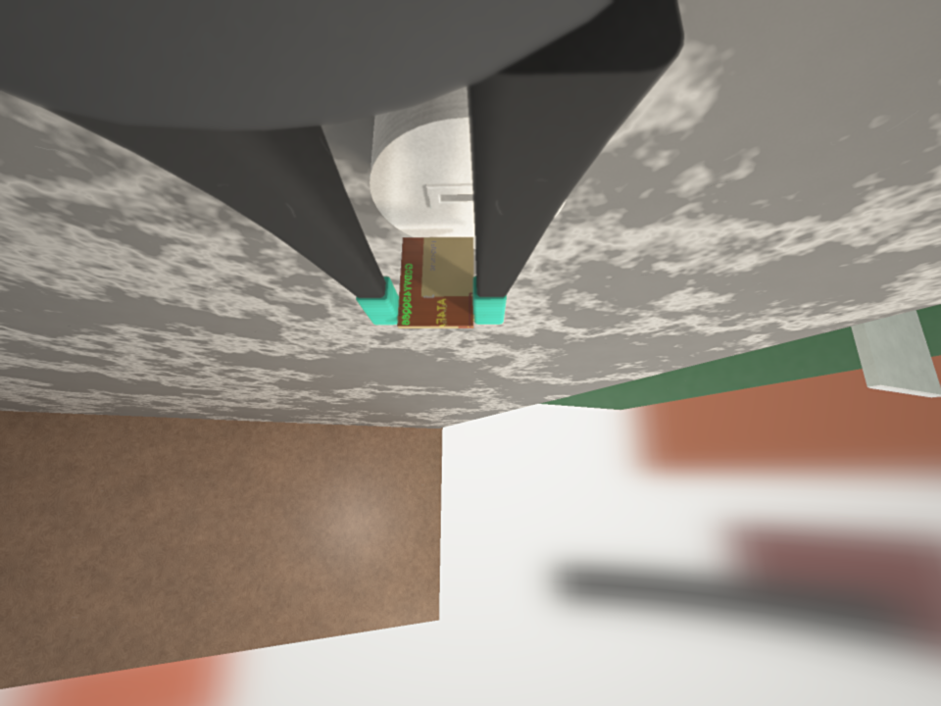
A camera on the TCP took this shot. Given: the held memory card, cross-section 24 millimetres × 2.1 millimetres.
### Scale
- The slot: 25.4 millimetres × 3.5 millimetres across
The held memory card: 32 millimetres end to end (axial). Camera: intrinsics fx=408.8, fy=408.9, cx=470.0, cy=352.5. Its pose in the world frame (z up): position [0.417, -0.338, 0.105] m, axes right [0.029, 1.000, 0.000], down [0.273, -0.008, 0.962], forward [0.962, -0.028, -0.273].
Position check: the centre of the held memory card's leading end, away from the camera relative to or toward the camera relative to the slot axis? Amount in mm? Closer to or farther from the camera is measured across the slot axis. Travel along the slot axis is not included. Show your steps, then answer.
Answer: Leading end at (438, 238), slot at (481, 198)
Gap along the axis ≈ 3.8 mm
Pushed straight in, it lands at (438, 228)
Its miss has a component of 30.9 px away from the camera
Scale that way ≈ 1.87 px/mm
Offset = 30.9 / 1.87 = 16.5 mm
Answer: 16.5 mm away

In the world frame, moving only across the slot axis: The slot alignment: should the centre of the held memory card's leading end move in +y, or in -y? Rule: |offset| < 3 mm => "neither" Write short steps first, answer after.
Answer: Move right ≈ 13.7 mm, along [0.06, 1.00, 0.00]
Move away from the camera ≈ -16.6 mm, along [1.00, -0.06, 0.00]
y: 13.7 × 1.0 + -16.6 × -0.06 = 14.7 mm
Answer: +y

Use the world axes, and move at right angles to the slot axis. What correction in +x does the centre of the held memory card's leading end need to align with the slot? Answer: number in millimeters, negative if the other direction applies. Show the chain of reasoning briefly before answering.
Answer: Move right ≈ 13.7 mm, along [0.06, 1.00, 0.00]
Move away from the camera ≈ -16.6 mm, along [1.00, -0.06, 0.00]
x: 13.7 × 0.06 + -16.6 × 1.0 = -15.8 mm
Answer: -15.8

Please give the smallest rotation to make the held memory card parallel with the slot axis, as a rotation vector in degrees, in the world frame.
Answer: [0, 1, 0]

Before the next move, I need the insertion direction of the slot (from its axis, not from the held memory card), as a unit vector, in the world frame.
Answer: [0.00, 0.00, -1.00]

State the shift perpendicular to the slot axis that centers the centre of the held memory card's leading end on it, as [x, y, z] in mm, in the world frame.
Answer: [-15.7, 14.7, 0.0]
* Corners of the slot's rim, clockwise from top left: (439, 195), (524, 193), (523, 201), (440, 202)
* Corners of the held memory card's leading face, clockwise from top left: (402, 237), (474, 236), (474, 239), (403, 240)
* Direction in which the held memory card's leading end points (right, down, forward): [0.01, -0.96, 0.29]
